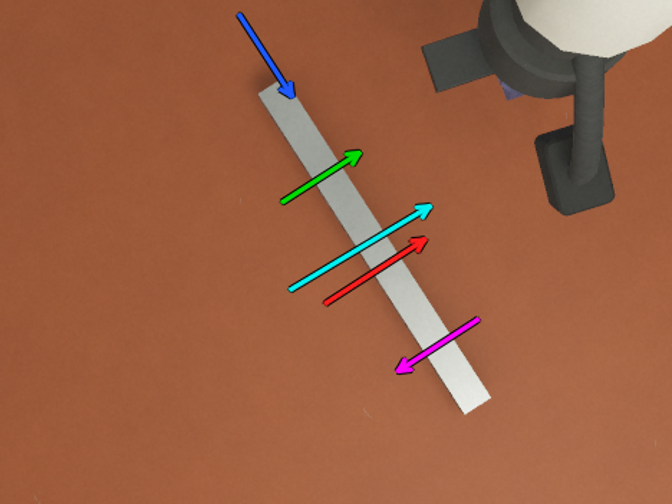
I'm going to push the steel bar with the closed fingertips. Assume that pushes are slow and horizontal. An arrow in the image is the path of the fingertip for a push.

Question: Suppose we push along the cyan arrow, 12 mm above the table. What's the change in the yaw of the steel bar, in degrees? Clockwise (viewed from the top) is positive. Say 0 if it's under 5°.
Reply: 14
